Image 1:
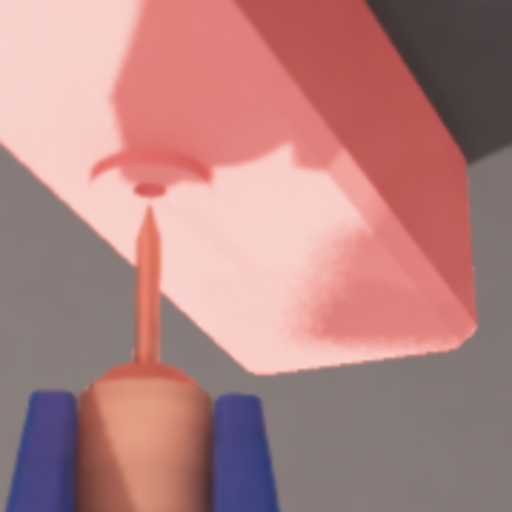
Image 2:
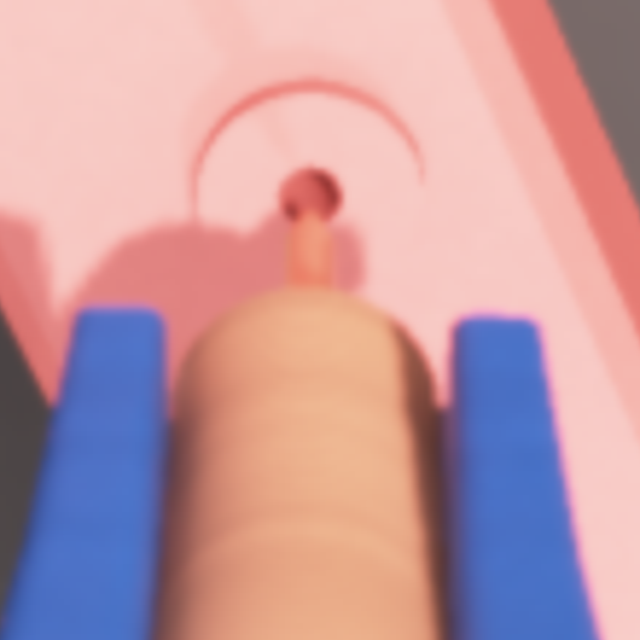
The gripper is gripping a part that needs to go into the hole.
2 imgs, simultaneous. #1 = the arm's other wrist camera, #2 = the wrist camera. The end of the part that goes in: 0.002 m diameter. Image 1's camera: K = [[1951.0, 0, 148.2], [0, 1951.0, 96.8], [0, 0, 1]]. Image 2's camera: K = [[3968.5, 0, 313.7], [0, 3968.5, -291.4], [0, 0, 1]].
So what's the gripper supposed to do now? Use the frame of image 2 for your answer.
It's lined up and straight, so slide it straight in.

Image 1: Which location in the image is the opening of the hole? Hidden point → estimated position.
(150, 190)

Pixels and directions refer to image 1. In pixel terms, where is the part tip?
(149, 205)

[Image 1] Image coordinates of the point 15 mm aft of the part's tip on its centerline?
(145, 384)

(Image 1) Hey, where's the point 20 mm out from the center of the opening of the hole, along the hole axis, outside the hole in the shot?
(145, 431)

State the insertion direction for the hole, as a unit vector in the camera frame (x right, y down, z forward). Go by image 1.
[0.02, -0.88, 0.48]

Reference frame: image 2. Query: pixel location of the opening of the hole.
(310, 196)

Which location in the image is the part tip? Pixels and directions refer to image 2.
(310, 210)

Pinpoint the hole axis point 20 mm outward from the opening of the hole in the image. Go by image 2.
(305, 440)

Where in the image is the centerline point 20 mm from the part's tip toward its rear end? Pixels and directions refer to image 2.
(305, 456)

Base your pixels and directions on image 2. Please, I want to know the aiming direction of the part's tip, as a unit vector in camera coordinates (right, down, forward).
[0.01, -0.34, 0.94]

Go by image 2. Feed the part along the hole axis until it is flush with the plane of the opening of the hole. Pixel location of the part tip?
(310, 196)

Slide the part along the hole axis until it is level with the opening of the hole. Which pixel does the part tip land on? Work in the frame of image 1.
(150, 190)
